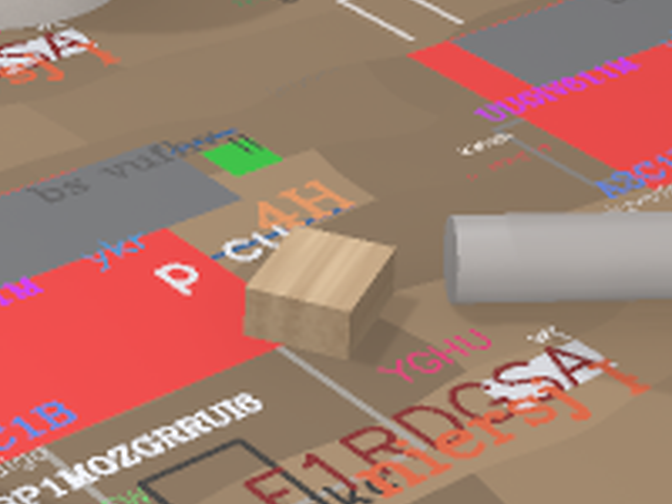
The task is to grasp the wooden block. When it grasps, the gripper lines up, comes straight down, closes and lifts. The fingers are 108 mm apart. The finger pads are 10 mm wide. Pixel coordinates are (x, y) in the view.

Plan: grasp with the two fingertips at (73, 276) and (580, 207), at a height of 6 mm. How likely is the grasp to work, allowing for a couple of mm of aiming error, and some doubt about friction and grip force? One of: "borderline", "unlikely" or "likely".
unlikely
